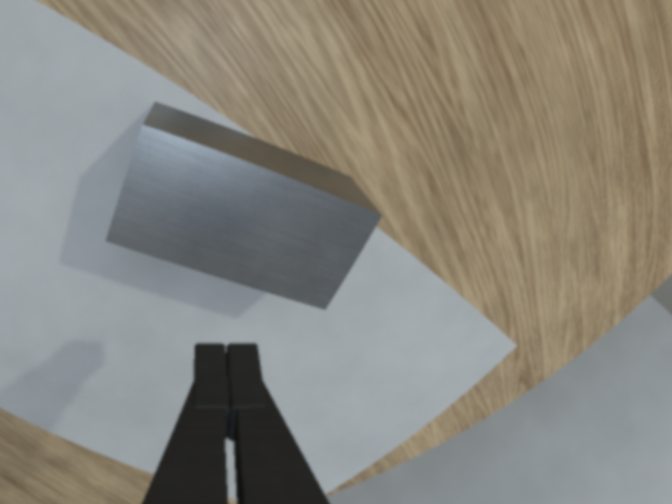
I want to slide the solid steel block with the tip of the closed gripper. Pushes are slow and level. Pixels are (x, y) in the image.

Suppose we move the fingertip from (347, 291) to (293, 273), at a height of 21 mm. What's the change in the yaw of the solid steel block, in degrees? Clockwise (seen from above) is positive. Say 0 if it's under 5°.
11
